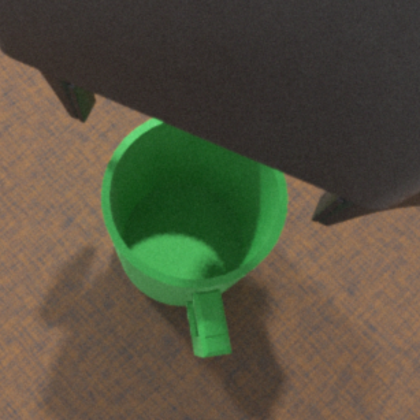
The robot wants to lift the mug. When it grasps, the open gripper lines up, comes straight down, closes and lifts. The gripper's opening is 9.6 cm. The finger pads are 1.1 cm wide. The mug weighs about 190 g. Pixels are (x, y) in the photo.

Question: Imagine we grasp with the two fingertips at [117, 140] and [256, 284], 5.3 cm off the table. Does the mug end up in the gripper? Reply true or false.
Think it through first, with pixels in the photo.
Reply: Way in: clear.
The fingers overlap it by 2.3 cm from their tips.
Width at the pads: 7.6 cm
Once gripped, the pads press on it head-on.
Weight: about 190 g
Center of mass: [188, 237], 0.5 cm horizontally from the middle of where it's gripped
The pads can hold that.
Answer: true
